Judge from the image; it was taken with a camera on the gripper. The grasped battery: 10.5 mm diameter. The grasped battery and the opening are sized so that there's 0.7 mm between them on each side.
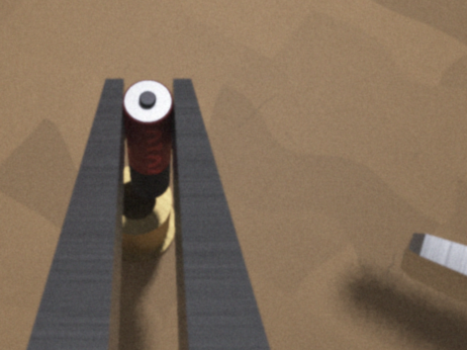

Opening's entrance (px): (135, 199)
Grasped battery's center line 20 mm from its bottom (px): (149, 149)
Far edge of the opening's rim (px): (135, 179)
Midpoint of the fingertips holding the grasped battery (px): (148, 103)
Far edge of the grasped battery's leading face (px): (149, 163)
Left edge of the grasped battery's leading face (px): (131, 181)
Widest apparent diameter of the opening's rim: 41 px
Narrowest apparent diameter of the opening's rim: 40 px
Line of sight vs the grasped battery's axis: 22°
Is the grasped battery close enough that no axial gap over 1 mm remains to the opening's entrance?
No
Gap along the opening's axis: 15.9 mm
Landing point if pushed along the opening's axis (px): (150, 198)
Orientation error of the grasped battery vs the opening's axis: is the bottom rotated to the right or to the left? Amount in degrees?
0°
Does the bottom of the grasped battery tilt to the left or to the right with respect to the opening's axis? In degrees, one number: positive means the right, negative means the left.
0
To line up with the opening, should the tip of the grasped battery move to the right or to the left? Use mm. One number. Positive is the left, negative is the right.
4.1
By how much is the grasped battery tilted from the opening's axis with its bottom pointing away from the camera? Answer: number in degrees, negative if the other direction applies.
-4
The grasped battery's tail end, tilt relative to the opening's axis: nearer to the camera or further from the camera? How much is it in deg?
4° further
